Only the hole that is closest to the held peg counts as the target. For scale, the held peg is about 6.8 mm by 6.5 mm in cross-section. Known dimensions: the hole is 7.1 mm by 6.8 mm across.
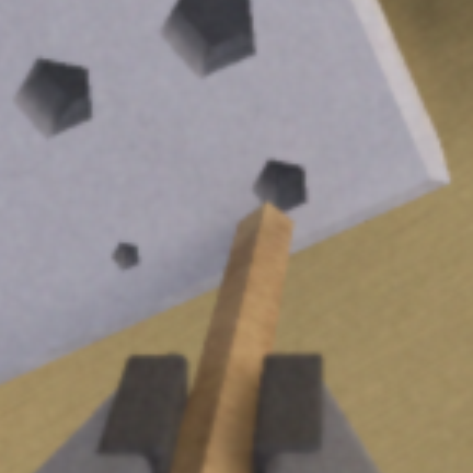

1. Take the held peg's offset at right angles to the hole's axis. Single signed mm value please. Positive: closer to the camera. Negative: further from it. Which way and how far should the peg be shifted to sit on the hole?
5.4
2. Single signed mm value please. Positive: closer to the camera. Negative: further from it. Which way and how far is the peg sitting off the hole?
-5.4
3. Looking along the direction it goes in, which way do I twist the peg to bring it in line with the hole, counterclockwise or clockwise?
Twist it 24° counterclockwise.
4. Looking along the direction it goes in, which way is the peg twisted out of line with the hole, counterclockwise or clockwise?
It's twisted 24° clockwise out of line.
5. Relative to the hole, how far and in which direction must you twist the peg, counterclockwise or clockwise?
Twist it 24° counterclockwise.
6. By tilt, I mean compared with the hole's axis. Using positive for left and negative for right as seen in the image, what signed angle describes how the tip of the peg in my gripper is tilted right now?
-2°
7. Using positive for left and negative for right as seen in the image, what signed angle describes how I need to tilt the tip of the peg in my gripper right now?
2°
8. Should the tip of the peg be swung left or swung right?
It should be swung left.
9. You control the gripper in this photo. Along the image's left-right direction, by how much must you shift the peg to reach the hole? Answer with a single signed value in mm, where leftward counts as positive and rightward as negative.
-1.1 mm
